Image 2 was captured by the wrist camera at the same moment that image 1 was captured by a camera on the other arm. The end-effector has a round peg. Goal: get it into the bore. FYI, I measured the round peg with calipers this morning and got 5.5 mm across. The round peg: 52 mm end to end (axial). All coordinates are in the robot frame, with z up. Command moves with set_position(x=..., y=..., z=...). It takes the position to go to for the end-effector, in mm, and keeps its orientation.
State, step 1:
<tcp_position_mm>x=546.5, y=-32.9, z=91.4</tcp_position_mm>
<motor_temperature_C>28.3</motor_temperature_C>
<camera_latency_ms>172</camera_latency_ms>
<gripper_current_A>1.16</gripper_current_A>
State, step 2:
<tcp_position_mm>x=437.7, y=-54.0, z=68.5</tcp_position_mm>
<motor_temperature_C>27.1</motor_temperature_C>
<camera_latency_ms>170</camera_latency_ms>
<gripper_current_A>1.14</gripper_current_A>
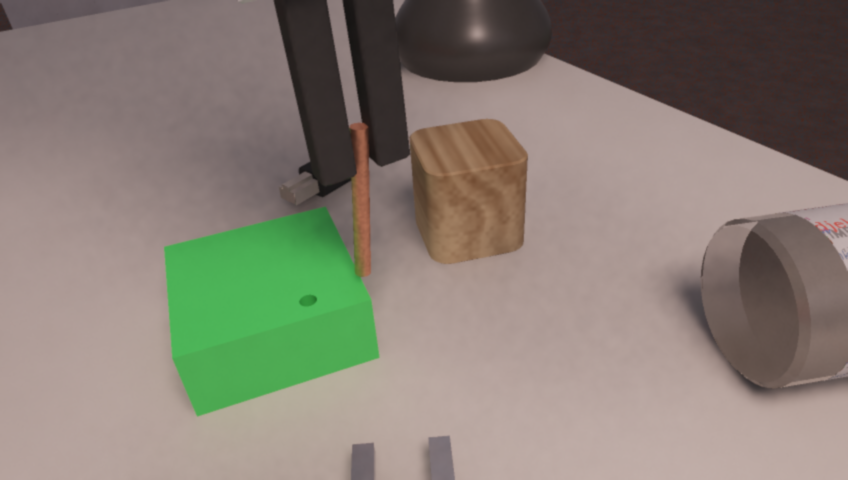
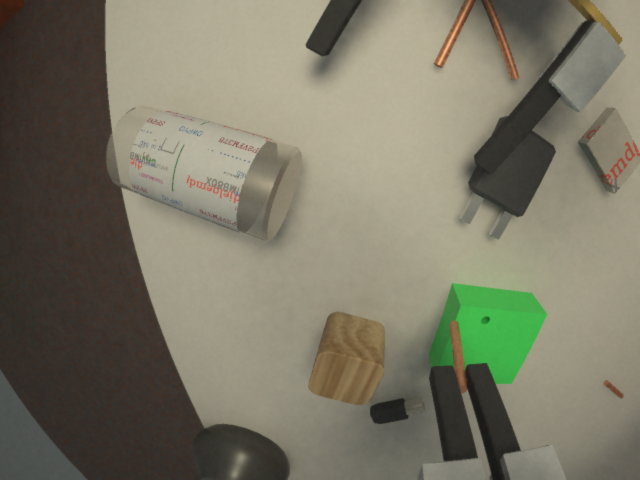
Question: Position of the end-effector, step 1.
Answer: x=546.5, y=-32.9, z=91.4

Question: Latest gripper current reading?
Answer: 1.14 A

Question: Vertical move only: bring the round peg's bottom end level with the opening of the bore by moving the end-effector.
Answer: set_position(x=437.7, y=-54.0, z=66.1)

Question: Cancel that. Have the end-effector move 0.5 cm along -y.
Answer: set_position(x=437.7, y=-59.0, z=68.5)
